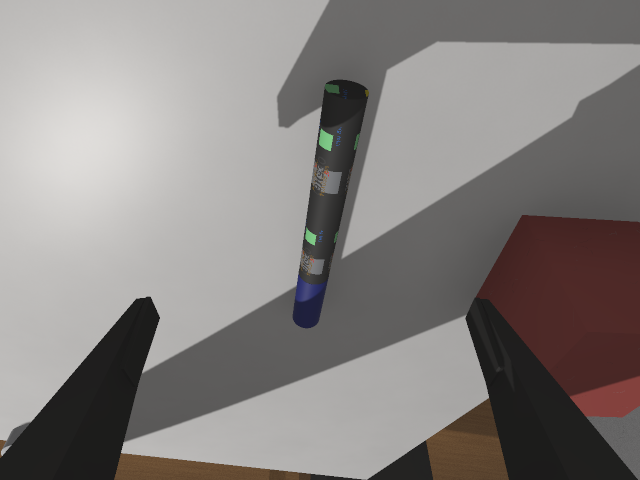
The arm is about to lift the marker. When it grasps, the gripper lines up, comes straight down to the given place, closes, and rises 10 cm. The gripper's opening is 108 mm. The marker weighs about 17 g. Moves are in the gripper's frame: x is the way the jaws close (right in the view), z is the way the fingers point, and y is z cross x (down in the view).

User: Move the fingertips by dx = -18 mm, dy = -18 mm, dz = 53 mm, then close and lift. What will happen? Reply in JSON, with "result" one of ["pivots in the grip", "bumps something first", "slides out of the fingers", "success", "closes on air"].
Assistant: {"result": "slides out of the fingers"}

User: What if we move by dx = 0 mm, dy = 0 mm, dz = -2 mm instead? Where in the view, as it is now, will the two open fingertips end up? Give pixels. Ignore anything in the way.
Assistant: [154, 311] and [470, 312]

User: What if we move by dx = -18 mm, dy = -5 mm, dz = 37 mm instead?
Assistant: [132, 224] and [402, 225]

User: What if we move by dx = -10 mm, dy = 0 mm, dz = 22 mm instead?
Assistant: [146, 259] and [428, 260]

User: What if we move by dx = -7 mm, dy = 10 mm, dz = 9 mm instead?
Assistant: [149, 303] and [436, 304]

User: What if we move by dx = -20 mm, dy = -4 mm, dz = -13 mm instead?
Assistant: [78, 332] and [421, 332]

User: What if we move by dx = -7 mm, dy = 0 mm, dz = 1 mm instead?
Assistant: [137, 304] and [449, 305]
